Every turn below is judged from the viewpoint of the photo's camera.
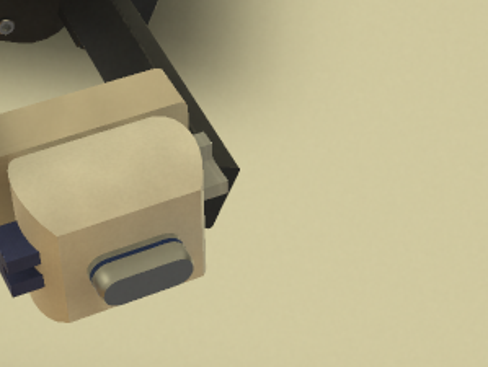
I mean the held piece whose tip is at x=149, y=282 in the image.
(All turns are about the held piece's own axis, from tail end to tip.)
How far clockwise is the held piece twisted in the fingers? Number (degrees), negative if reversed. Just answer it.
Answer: -25.2
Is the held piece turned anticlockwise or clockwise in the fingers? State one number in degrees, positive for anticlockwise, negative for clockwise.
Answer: 25.2
